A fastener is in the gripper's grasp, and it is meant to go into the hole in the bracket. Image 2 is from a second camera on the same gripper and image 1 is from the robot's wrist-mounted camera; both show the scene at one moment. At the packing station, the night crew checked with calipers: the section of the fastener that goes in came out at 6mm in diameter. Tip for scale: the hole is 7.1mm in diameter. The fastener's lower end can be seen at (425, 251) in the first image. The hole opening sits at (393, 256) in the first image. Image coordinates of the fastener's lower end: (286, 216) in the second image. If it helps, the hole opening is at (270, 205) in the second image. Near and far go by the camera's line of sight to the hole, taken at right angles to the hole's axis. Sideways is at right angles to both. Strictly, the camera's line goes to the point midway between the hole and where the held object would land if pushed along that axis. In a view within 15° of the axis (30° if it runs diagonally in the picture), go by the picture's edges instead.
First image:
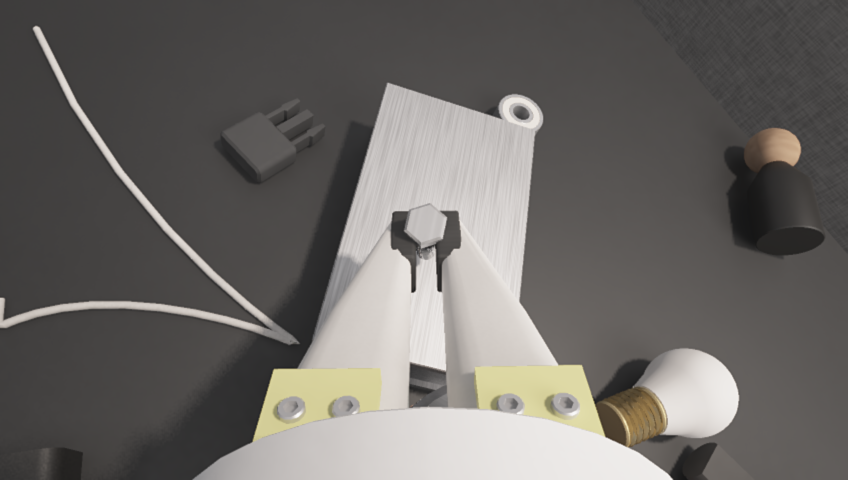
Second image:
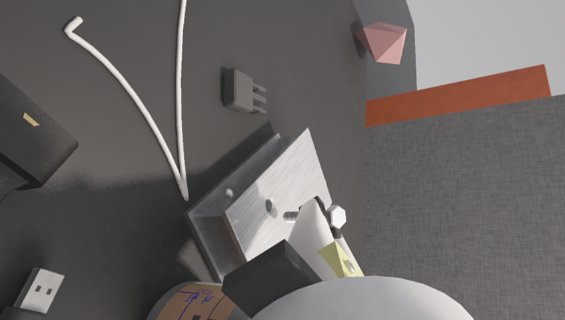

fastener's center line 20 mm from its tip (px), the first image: (425, 238)
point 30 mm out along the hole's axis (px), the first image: (414, 210)
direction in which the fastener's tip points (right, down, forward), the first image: [0.01, 0.18, 0.98]
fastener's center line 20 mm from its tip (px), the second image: (311, 216)
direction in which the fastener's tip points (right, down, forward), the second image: [-0.60, 0.12, 0.79]
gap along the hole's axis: 0.64 cm
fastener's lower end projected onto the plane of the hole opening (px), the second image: (277, 217)
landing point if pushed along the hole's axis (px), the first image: (421, 259)
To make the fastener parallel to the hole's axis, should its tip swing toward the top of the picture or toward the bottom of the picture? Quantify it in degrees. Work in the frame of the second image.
1° down
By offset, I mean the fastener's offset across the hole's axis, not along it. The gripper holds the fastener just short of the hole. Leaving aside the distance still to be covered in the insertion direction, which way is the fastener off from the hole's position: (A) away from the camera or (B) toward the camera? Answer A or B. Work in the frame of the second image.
A
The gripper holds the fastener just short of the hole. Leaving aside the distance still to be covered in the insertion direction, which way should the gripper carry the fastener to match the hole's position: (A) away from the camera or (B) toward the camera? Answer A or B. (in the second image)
B
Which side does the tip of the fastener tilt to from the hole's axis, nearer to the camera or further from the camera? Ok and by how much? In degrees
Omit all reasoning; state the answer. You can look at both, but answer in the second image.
22° further
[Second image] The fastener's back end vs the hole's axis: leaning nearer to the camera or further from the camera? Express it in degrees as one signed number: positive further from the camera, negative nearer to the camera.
-22
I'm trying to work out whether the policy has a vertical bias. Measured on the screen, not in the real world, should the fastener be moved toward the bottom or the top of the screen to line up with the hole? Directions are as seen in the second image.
Top
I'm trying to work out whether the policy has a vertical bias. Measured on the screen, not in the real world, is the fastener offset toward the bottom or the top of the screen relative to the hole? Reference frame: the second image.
Bottom
